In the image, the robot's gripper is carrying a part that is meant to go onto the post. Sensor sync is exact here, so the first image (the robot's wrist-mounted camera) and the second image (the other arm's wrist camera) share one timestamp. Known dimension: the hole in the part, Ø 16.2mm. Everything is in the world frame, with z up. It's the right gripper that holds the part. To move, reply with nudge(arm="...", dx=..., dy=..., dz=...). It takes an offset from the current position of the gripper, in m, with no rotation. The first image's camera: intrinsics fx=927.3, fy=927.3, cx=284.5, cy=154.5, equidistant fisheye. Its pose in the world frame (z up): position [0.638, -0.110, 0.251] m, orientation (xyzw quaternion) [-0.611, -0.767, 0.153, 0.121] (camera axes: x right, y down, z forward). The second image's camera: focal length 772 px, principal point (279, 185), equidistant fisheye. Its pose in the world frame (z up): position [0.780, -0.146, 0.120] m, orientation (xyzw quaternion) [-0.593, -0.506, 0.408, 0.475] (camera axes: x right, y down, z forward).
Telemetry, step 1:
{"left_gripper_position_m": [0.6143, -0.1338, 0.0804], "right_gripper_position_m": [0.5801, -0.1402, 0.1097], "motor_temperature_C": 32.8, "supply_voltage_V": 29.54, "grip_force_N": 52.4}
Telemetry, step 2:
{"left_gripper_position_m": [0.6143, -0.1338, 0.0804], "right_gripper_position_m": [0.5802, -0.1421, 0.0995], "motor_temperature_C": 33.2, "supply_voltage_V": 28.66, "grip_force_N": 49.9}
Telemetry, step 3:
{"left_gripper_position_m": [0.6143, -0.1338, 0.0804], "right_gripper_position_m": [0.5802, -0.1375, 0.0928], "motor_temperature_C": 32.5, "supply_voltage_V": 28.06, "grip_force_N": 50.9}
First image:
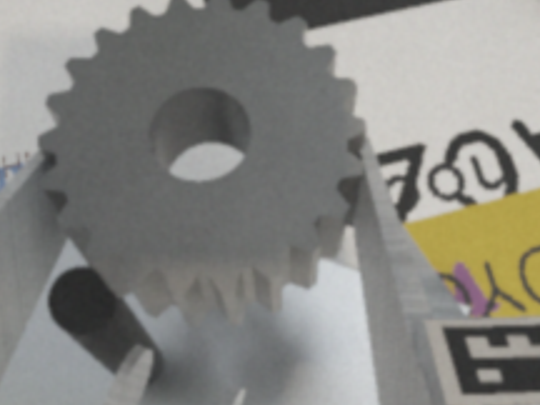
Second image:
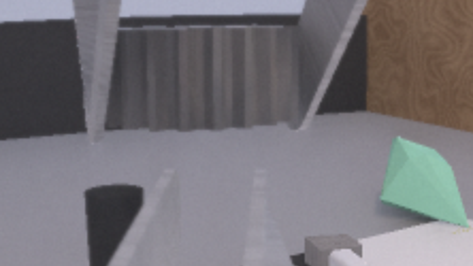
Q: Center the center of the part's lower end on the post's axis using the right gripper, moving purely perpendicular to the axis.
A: nudge(arm="right", dx=0.0237, dy=-0.0205, dz=0.0000)
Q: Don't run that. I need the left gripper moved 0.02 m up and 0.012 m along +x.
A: nudge(arm="left", dx=0.0120, dy=0.0000, dz=0.0200)
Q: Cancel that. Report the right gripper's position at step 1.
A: [0.5801, -0.1402, 0.1097]
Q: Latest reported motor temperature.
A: 32.5 C
